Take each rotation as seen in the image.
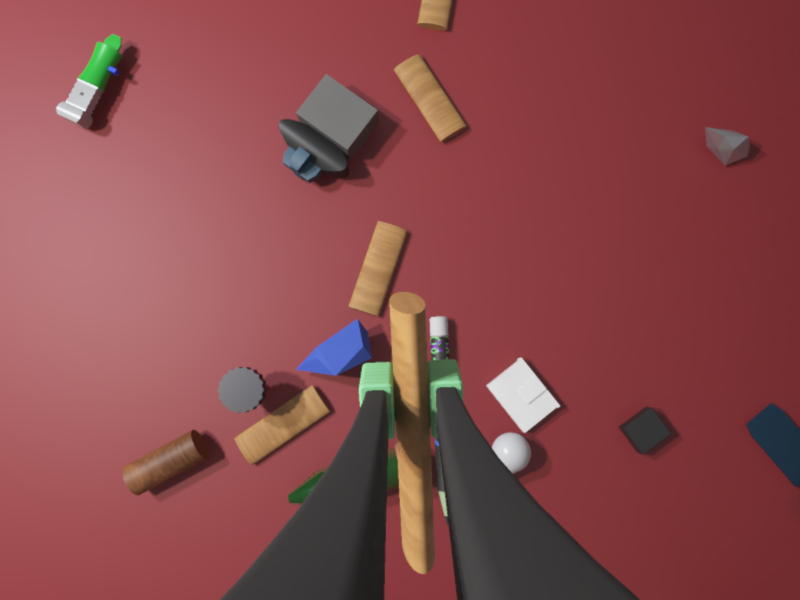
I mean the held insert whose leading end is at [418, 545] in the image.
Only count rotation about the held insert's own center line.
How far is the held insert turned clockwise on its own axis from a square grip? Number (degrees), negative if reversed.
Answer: -6
